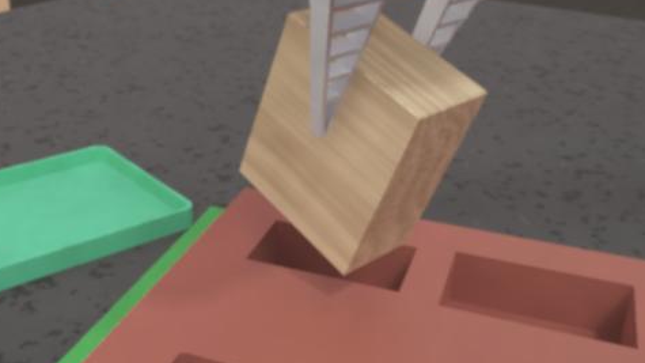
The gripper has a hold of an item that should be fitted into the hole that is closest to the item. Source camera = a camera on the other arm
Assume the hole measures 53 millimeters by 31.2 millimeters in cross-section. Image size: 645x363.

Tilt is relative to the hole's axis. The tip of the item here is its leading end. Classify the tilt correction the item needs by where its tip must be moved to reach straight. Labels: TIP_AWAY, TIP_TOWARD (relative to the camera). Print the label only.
TIP_TOWARD
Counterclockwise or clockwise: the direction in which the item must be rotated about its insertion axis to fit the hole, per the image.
counterclockwise
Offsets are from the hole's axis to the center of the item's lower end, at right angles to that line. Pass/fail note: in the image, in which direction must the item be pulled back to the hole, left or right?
Right
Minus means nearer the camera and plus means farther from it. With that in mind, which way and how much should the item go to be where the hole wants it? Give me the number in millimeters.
+4.9 mm
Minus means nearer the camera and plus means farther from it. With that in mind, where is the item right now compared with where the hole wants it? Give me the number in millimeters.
-4.9 mm
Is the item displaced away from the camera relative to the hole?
No
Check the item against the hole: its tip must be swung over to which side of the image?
Right
